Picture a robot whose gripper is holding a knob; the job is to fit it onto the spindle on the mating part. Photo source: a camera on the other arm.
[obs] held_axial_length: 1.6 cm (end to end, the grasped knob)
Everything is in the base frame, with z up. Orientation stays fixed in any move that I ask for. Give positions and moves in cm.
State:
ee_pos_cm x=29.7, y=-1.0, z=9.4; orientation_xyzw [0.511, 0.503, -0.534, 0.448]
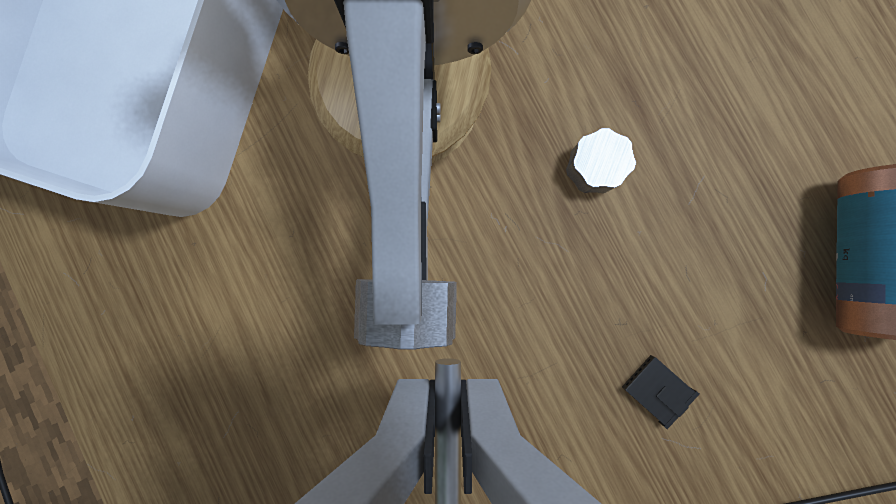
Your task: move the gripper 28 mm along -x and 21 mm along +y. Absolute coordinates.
x=26.9, y=1.1, z=9.4
